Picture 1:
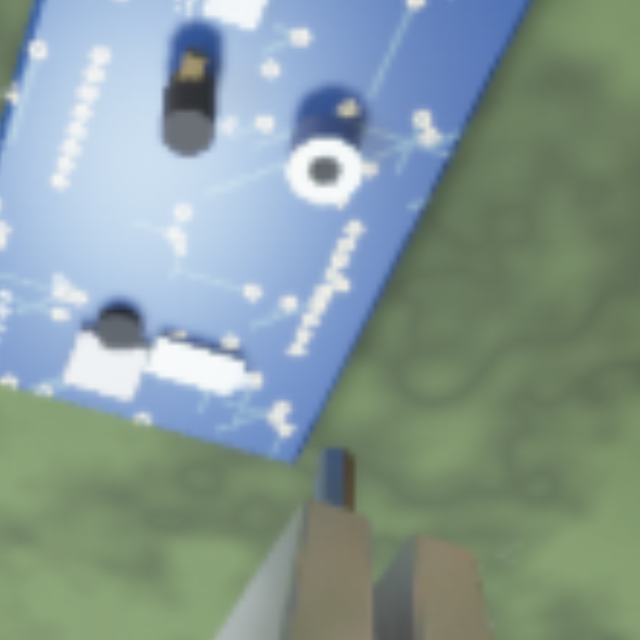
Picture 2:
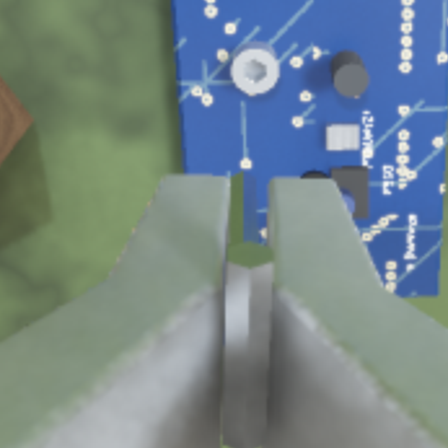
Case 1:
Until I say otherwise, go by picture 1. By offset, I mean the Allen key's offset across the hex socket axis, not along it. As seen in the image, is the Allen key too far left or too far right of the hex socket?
Too far right
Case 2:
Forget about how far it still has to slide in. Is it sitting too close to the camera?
No
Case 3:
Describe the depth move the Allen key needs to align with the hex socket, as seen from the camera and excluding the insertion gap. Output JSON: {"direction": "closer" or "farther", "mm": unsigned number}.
{"direction": "closer", "mm": 1.0}
